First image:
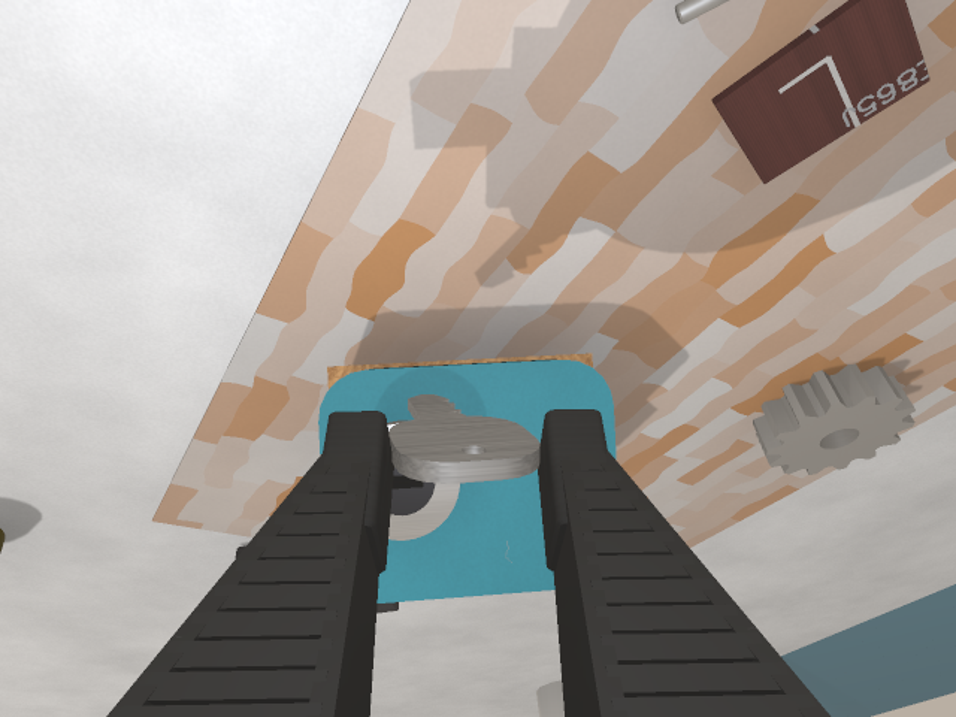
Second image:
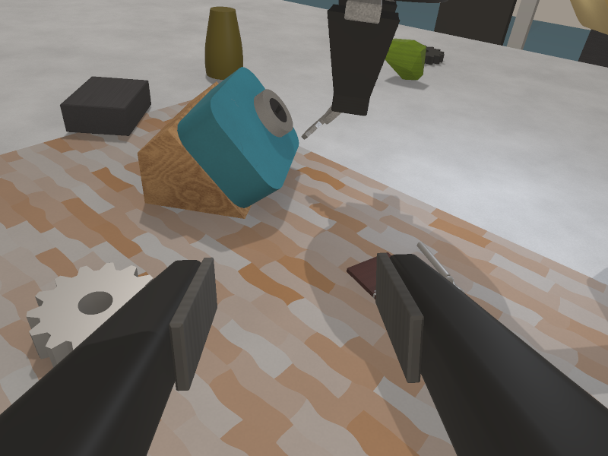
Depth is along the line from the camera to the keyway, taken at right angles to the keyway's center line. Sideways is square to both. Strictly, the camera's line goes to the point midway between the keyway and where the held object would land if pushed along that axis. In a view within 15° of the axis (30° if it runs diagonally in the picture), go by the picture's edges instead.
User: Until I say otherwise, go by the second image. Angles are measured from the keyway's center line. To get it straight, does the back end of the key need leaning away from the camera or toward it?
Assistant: Away from the camera
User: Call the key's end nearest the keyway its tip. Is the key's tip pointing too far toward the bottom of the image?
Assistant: Yes
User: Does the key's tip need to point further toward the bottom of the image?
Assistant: No
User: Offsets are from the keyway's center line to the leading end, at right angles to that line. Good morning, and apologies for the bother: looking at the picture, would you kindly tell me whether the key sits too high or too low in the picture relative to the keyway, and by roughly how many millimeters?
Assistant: Too low, by 19 mm
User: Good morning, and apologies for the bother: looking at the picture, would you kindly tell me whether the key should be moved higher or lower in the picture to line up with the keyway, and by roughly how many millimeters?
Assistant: Higher, by 19 mm
